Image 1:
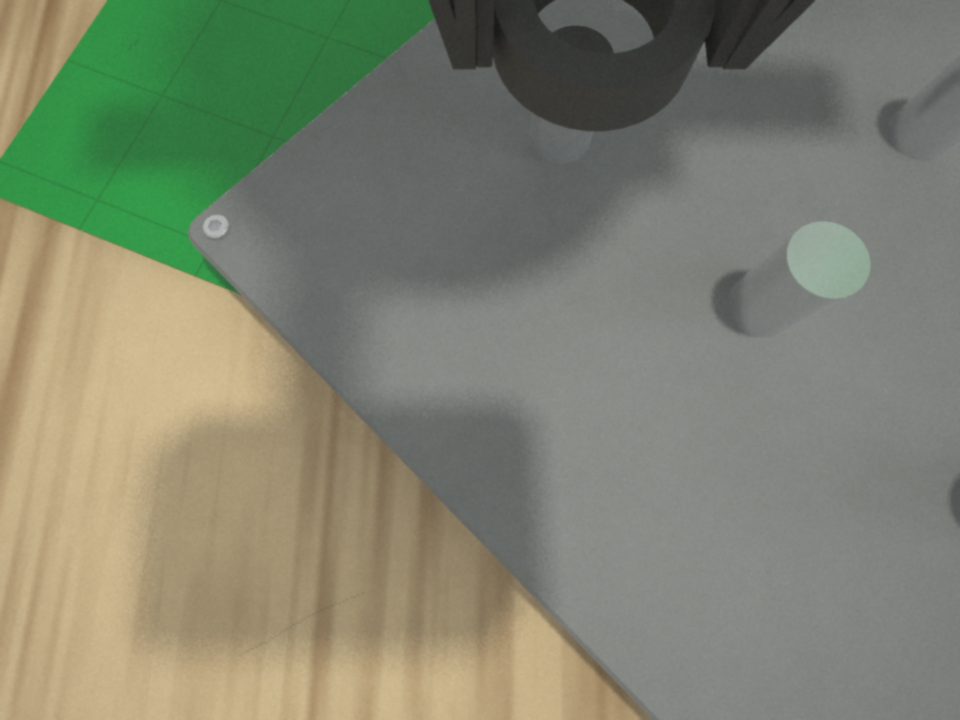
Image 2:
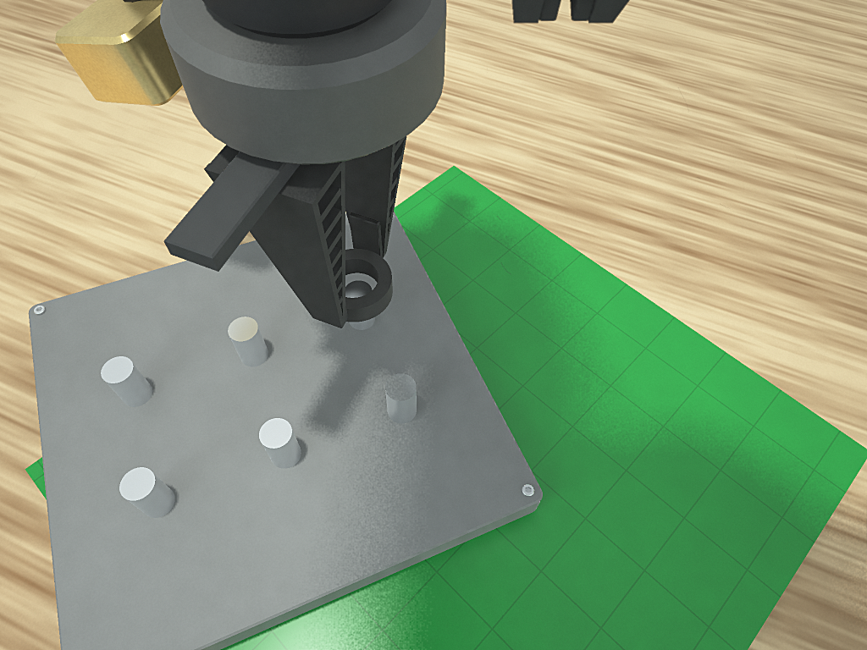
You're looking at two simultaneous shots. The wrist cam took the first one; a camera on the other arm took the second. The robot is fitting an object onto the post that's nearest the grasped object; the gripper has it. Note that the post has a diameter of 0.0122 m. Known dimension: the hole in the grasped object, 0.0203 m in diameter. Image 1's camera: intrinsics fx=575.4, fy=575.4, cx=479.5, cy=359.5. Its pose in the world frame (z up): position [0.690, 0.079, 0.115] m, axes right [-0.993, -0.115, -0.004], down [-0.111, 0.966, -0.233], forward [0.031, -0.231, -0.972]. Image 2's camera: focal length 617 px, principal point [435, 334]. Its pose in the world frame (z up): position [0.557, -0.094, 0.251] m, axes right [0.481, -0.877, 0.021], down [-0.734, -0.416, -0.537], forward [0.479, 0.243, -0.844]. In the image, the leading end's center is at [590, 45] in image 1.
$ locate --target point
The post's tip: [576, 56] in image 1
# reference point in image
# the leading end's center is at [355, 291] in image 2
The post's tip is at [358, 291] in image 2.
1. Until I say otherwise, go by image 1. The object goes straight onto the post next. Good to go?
Yes. It's lined up and straight, so guide it straight on.
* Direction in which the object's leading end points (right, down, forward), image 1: [0.00, 0.23, 0.97]
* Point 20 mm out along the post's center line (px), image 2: [353, 262]
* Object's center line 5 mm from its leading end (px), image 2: [354, 284]
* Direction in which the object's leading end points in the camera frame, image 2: [-0.02, 0.53, 0.85]
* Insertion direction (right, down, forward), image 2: [-0.02, 0.54, 0.84]
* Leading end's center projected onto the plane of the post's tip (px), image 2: [356, 295]
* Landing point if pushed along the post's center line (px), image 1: [588, 56]
